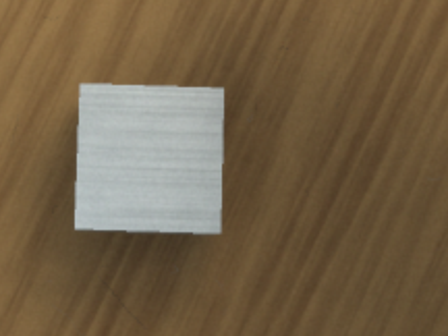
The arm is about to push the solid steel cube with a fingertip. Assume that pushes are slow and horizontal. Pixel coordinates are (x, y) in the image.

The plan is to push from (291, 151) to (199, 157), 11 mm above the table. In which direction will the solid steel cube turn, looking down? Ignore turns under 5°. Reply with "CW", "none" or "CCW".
none
